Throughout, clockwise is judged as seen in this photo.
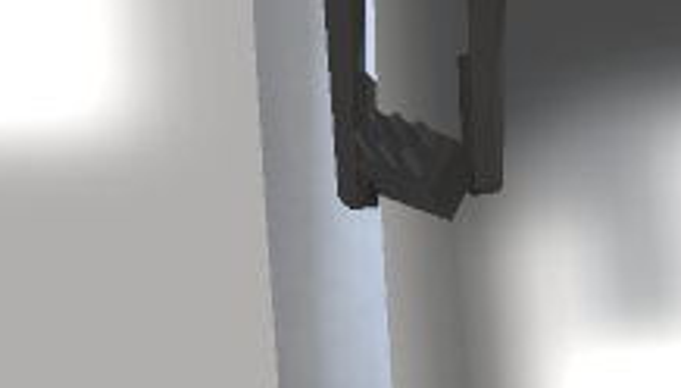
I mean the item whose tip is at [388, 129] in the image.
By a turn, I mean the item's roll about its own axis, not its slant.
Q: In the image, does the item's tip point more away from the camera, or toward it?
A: toward

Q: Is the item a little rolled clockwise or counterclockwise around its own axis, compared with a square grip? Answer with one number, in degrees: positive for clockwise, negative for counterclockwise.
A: 26
